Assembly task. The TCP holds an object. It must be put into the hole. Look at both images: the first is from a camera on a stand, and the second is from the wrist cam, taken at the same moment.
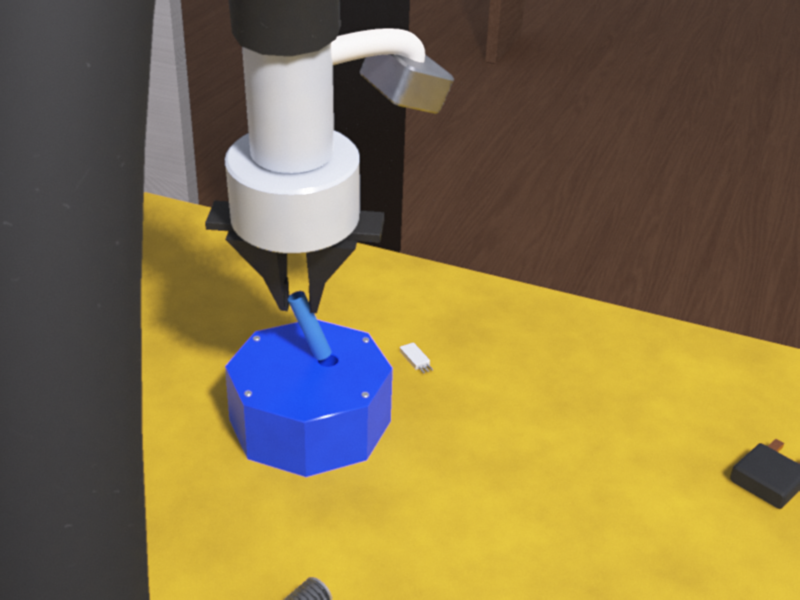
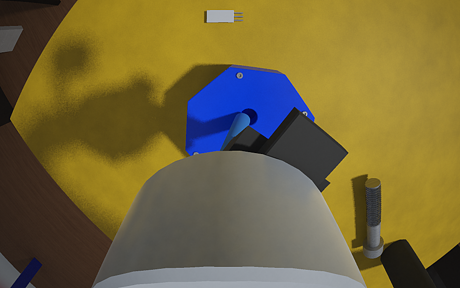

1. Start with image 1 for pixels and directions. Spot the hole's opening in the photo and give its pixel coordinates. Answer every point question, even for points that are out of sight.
(328, 360)

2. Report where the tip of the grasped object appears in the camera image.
(323, 354)

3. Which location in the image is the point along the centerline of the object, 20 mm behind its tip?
(311, 330)

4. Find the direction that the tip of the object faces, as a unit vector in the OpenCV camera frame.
[0.32, 0.80, 0.51]

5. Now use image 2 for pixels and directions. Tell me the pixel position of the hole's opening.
(248, 117)

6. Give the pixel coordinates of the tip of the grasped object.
(242, 119)

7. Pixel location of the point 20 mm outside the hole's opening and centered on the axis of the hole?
(248, 125)

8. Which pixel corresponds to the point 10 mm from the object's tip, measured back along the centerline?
(239, 127)

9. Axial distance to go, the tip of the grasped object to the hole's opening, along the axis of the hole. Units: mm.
2 mm

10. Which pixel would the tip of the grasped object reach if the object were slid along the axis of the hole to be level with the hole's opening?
(242, 118)

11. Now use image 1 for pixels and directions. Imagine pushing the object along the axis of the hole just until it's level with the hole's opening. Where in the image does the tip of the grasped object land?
(323, 356)

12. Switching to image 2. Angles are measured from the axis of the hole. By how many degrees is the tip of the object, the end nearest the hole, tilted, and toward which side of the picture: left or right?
12.0° to the right

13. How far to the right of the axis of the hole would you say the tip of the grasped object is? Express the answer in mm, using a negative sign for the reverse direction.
-4

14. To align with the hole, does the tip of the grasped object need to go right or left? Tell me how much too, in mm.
4 mm right

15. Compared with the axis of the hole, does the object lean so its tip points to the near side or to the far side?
Near side

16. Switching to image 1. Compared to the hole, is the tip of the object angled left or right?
Right.
